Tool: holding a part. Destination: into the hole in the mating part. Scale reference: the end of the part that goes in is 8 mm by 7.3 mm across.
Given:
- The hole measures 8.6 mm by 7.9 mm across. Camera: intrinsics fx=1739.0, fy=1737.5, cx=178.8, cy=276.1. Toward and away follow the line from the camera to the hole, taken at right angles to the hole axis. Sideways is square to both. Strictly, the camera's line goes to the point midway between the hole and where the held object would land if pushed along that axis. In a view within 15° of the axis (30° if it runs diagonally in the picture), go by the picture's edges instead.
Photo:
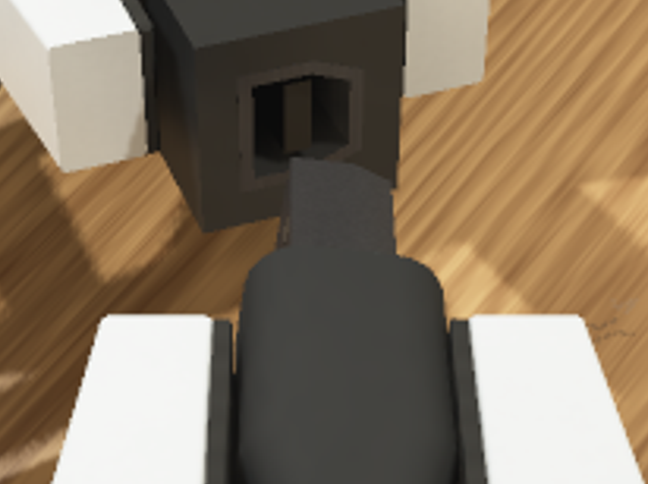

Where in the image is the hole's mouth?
x=301, y=122

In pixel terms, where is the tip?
x=333, y=204

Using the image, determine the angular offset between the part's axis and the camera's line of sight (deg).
38

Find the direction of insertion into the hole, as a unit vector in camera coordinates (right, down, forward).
[-0.30, -0.60, 0.74]

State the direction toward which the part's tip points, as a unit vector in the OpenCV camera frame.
[0.05, -0.65, 0.76]

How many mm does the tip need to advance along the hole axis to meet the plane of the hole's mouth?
12 mm

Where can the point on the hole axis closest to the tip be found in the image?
x=359, y=211

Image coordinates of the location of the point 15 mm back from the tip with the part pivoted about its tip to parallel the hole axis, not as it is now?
x=417, y=336

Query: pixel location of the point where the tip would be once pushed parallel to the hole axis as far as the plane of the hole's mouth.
x=277, y=115

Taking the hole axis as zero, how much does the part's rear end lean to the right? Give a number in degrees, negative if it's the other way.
-18

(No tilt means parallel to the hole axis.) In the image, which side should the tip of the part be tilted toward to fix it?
Left

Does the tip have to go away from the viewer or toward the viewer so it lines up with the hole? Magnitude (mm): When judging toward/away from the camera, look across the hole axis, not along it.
2 mm away

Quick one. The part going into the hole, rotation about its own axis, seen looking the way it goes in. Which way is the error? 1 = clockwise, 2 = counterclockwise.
1

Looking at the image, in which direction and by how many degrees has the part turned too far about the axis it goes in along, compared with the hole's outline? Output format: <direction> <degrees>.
clockwise 8

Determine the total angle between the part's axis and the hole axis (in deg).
20
